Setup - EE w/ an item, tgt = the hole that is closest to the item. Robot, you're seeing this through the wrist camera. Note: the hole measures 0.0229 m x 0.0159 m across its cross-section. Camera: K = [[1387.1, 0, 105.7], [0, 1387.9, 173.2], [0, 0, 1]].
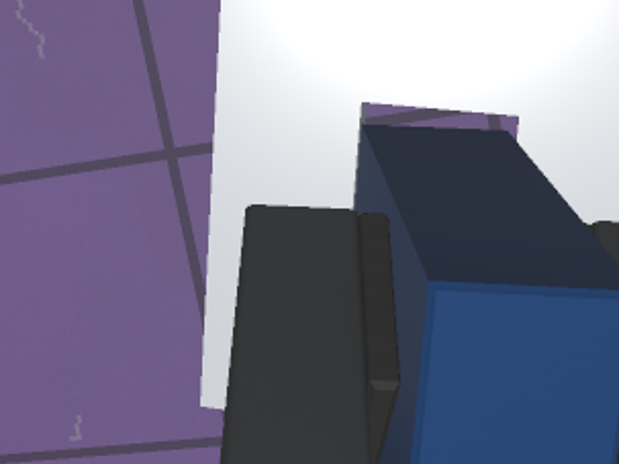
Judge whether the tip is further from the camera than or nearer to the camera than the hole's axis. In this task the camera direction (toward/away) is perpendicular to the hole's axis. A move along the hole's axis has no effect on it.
Nearer

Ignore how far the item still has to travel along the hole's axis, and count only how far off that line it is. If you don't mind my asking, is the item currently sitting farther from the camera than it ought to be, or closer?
closer

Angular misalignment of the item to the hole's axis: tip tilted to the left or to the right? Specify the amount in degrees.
Left, 12°

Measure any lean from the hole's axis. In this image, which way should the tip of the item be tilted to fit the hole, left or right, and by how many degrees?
Right, 12 degrees

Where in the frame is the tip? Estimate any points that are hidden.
[423, 228]

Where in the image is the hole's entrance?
[428, 214]

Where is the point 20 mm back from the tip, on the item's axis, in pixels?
[458, 301]

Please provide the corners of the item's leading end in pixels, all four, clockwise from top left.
[365, 127], [500, 133], [479, 324], [350, 317]

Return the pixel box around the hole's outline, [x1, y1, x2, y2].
[344, 101, 519, 325]

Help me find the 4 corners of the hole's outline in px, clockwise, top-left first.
[361, 101], [519, 116], [495, 325], [344, 305]

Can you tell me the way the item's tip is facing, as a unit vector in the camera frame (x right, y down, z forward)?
[0.07, -0.28, 0.96]

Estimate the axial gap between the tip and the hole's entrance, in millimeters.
8.8 mm

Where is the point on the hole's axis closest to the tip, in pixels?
[423, 239]

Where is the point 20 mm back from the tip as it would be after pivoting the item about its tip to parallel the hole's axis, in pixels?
[407, 296]

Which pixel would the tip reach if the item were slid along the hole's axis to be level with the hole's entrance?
[429, 203]
